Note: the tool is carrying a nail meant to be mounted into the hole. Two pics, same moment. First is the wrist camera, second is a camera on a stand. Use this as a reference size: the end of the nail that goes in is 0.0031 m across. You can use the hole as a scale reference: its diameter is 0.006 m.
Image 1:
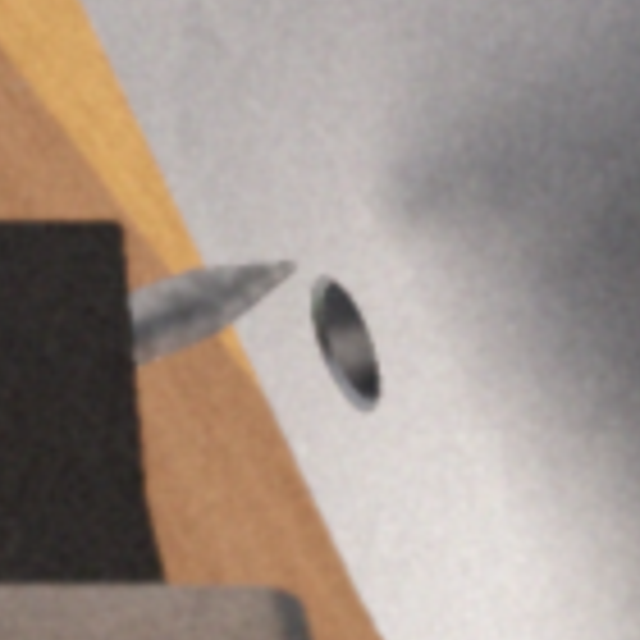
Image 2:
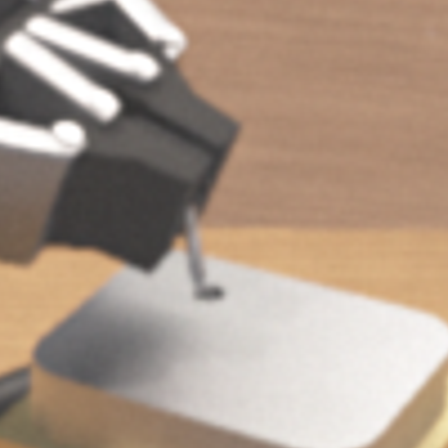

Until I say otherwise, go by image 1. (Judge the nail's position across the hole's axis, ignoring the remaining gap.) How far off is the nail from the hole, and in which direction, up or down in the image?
4.1 mm up
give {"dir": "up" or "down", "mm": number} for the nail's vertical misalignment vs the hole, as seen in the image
{"dir": "up", "mm": 4.1}
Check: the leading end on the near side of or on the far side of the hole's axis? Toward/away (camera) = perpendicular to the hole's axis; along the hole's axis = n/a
Near side
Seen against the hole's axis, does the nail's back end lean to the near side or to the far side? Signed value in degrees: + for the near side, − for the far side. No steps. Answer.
8
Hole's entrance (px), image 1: [344, 344]
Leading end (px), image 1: [294, 265]
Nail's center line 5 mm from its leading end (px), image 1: [198, 304]
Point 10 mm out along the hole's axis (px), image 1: [151, 411]
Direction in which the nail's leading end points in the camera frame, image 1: [0.89, -0.35, 0.30]
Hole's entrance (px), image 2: [208, 292]
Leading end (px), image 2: [200, 295]
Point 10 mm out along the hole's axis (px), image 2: [209, 248]
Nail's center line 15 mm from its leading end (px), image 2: [191, 230]
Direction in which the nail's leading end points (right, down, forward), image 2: [0.12, 0.86, 0.50]
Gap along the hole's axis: 3.4 mm
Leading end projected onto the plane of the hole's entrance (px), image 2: [200, 310]
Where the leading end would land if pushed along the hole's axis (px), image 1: [362, 242]
